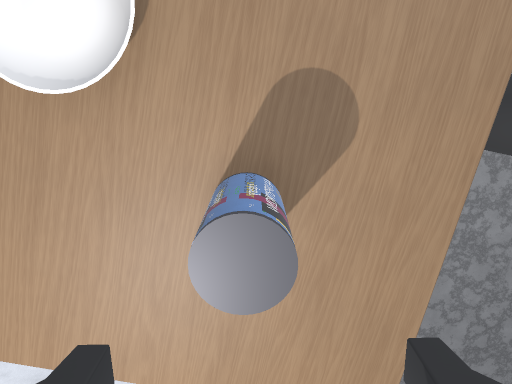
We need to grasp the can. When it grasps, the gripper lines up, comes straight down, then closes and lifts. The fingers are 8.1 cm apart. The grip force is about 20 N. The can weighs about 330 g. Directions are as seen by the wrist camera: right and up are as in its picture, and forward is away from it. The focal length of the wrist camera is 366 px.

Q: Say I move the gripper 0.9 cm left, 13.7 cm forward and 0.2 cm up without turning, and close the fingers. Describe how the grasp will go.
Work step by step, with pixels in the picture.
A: Open fingertips: [181, 262] and [305, 260]
Their height above the table: 10.3 cm
Way in: clear.
The fingers overlap it by 1.9 cm from their tips.
Width at the pads: 6.5 cm
Once gripped, the pads press on it head-on.
Weight: about 330 g
Center of mass: [245, 230], 0.6 cm horizontally from the middle of where it's gripped
The pads can hold that.
Answer: It's held firmly, and lifts cleanly.
